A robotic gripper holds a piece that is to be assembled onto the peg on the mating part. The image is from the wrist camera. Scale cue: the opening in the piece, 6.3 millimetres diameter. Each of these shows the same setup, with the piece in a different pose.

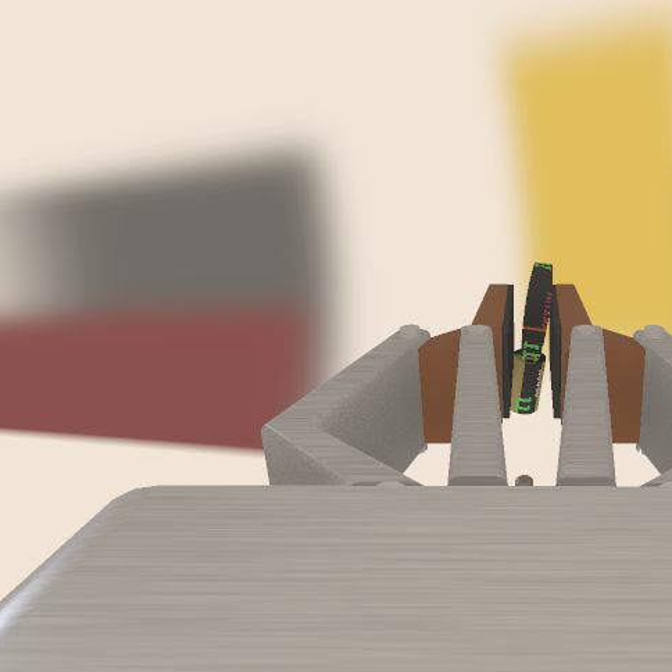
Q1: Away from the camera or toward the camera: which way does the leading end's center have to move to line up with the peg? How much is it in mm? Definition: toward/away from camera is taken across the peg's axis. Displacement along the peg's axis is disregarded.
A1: 2 mm toward
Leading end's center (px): (522, 406)

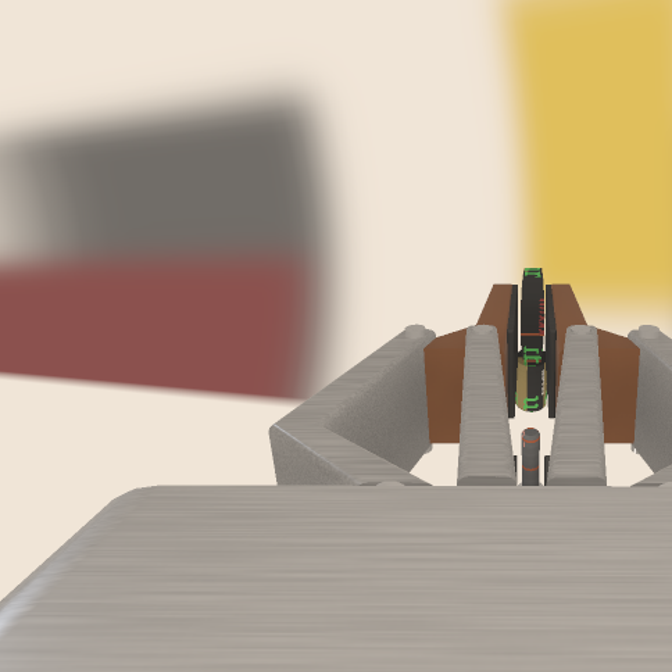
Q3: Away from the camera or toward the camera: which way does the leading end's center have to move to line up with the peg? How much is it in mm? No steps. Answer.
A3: 5 mm toward
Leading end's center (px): (531, 402)

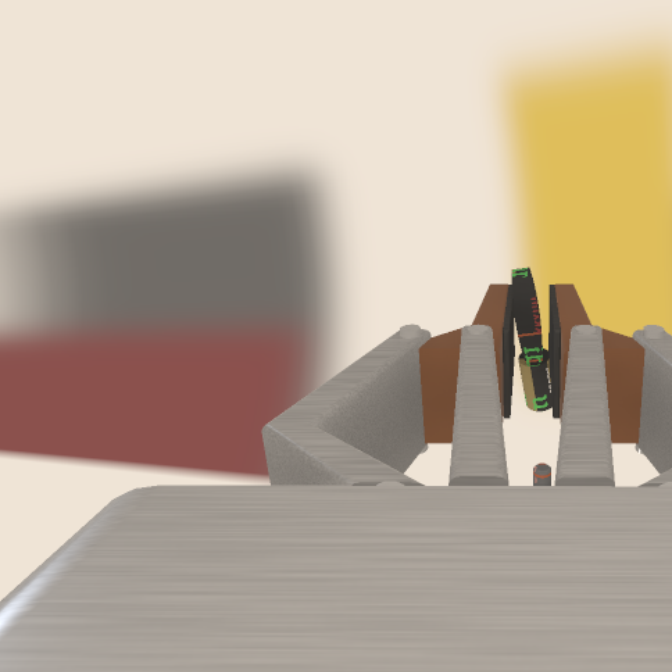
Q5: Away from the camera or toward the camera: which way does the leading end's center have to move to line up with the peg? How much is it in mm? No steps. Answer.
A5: 6 mm toward
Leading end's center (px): (541, 401)

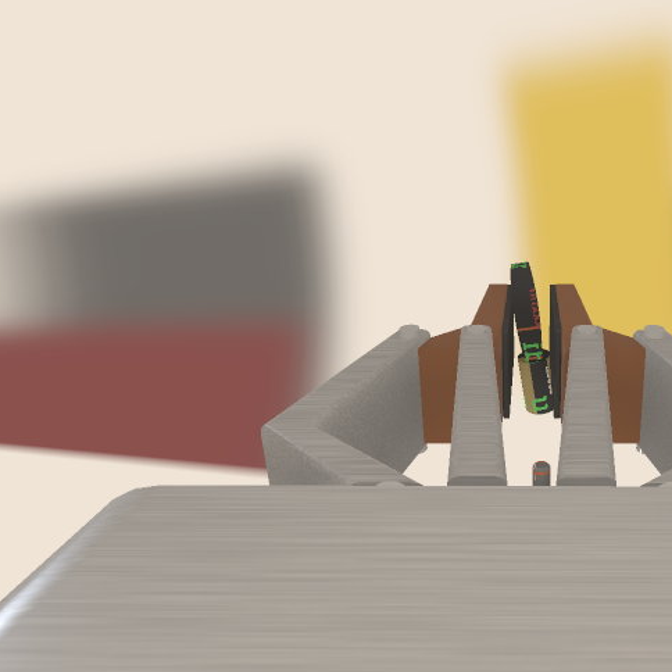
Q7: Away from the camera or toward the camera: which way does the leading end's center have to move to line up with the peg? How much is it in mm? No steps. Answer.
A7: 2 mm away
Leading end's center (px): (541, 406)

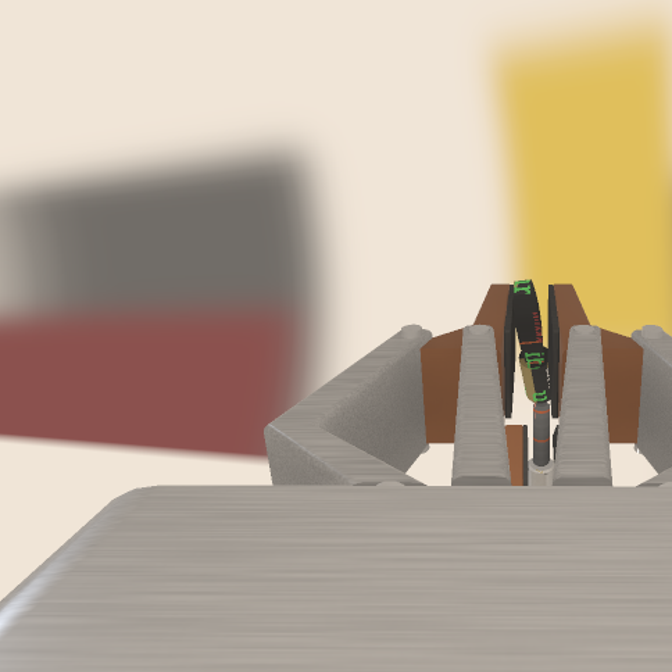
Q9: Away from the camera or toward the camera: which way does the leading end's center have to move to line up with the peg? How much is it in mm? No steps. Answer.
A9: 1 mm away
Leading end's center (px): (540, 391)

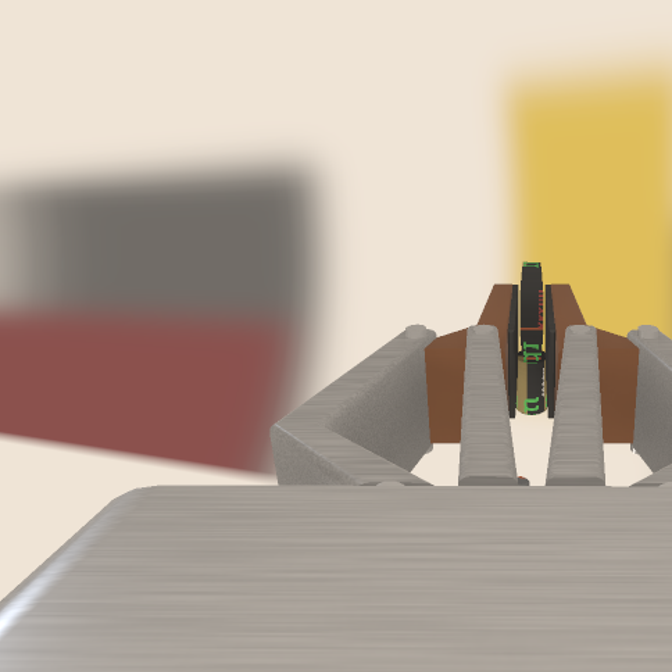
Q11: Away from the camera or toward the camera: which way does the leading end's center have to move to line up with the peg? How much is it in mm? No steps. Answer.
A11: 3 mm toward
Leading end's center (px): (531, 407)

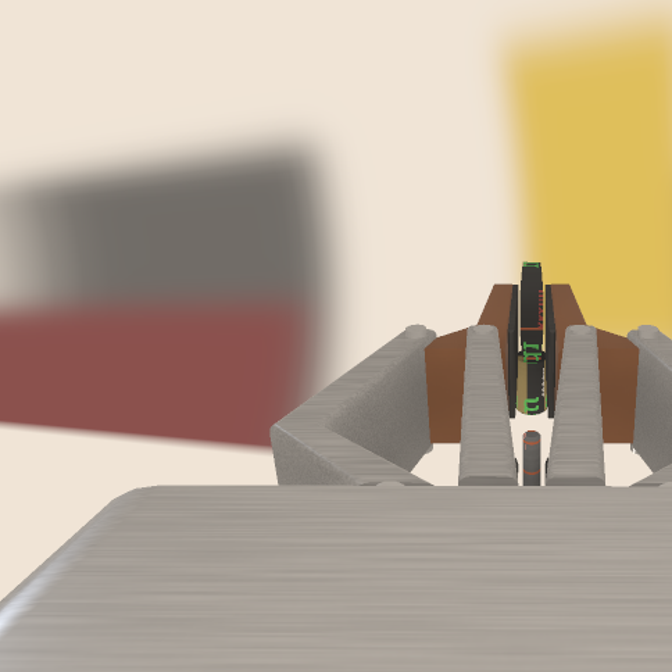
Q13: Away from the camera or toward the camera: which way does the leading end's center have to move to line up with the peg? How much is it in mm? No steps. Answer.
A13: 0 mm
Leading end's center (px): (531, 407)

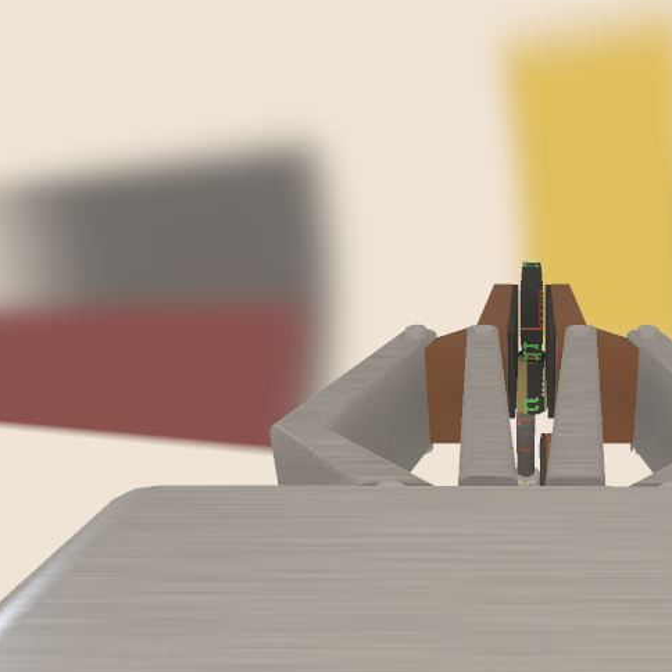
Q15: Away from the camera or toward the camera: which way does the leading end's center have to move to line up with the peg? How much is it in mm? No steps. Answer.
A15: 1 mm away
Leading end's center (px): (531, 407)
